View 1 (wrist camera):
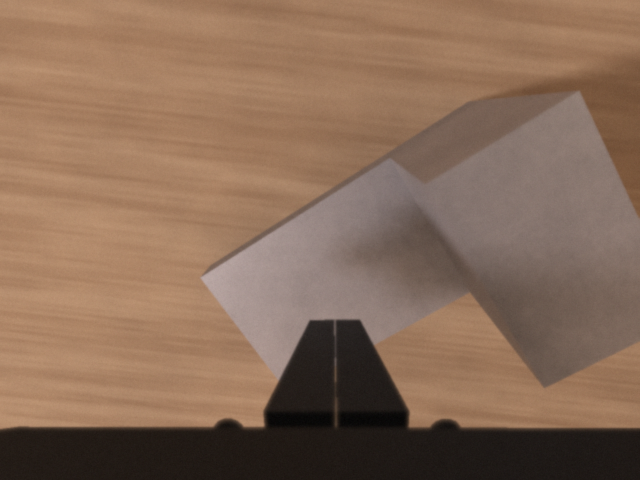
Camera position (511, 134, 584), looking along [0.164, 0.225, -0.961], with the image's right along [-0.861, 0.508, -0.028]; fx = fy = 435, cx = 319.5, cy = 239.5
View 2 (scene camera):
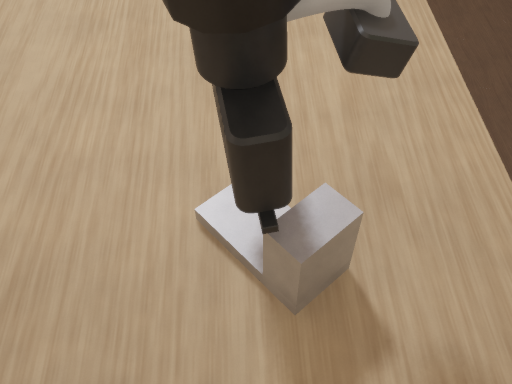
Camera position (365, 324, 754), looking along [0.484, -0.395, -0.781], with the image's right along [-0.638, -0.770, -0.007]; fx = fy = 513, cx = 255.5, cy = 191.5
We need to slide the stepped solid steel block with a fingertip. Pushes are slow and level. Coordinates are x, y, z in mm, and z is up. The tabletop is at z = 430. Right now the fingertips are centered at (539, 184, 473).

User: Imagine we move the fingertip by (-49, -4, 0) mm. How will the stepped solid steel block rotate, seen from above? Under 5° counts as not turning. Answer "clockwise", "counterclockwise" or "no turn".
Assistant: no turn
